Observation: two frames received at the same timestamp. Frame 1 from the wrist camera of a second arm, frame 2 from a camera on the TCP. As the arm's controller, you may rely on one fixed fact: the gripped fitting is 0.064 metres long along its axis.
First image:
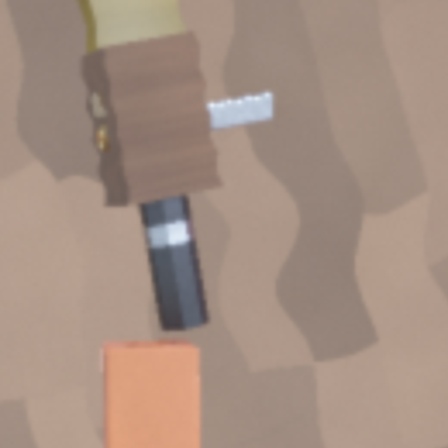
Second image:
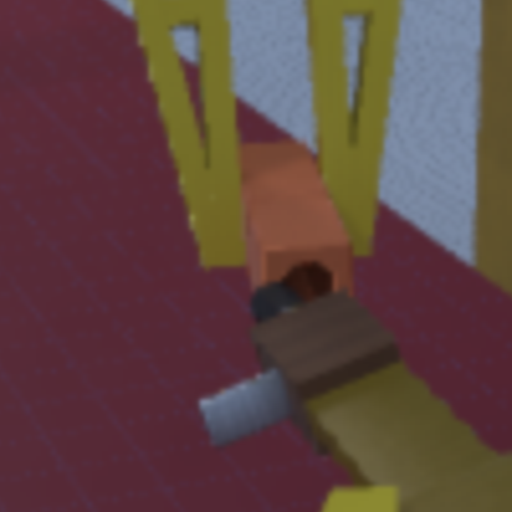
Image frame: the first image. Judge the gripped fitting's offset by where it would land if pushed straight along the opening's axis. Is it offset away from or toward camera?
Away

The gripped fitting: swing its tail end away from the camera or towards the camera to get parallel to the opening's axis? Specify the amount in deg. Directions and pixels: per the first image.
4° away

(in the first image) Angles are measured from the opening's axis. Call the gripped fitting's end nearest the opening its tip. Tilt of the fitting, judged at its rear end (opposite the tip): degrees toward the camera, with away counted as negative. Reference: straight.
4°

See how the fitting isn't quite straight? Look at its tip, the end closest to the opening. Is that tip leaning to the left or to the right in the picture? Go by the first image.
Right

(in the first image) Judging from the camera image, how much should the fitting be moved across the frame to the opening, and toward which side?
4 mm toward the left
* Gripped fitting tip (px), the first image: [185, 326]
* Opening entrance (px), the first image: [148, 343]
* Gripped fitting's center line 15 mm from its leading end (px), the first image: [158, 172]
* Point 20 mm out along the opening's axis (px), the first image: [144, 134]
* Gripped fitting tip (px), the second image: [272, 303]
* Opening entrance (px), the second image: [308, 287]
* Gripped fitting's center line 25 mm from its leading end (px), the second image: [351, 390]
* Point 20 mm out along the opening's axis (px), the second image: [337, 368]
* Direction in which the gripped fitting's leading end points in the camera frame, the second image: [-0.25, -0.26, 0.93]
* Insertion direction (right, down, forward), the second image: [-0.10, -0.33, 0.94]
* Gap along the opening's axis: 2 mm
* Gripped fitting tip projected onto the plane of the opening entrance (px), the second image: [270, 298]
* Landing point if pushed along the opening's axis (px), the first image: [185, 342]

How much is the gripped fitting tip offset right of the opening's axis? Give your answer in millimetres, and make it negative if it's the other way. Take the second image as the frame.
-4

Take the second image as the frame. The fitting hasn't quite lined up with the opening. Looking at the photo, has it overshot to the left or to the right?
It has overshot to the left.
